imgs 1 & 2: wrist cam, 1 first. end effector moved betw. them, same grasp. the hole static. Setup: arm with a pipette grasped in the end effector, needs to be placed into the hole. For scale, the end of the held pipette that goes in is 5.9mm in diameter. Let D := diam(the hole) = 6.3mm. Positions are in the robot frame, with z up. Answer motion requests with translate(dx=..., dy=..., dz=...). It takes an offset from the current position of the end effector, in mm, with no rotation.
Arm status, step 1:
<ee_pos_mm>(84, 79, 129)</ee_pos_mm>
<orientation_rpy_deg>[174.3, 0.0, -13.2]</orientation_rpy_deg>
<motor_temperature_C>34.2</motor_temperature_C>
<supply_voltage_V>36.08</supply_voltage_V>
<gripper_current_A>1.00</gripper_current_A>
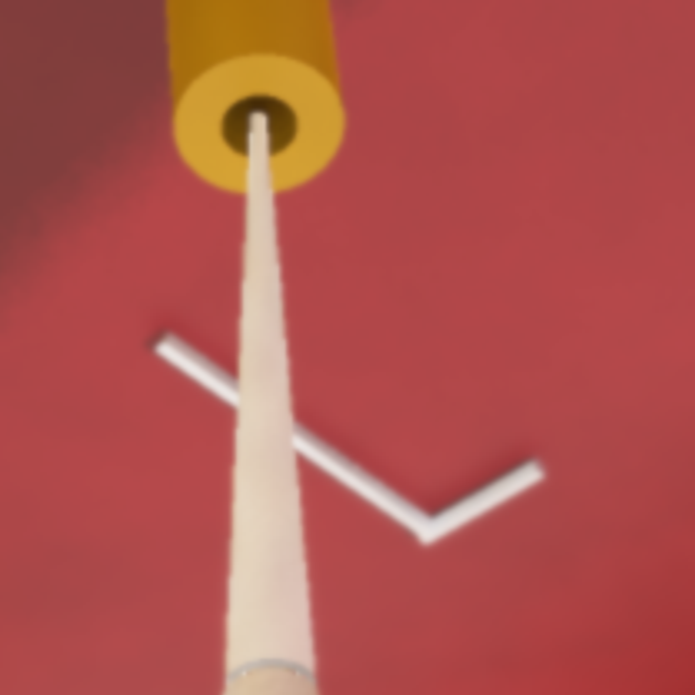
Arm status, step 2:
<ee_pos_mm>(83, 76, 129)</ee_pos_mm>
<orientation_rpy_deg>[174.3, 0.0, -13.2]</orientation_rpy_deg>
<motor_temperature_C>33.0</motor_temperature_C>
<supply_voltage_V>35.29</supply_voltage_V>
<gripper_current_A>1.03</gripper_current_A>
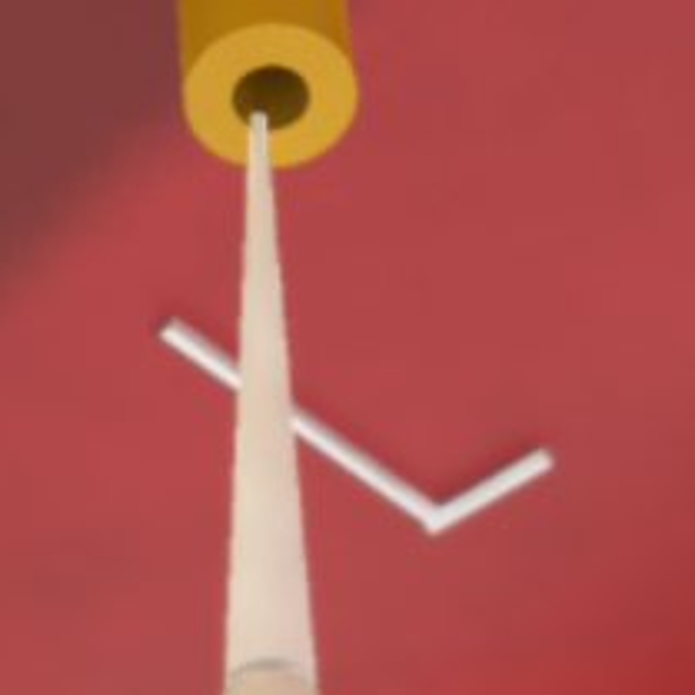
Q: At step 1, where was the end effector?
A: (84, 79, 129)

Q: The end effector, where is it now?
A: (83, 76, 129)
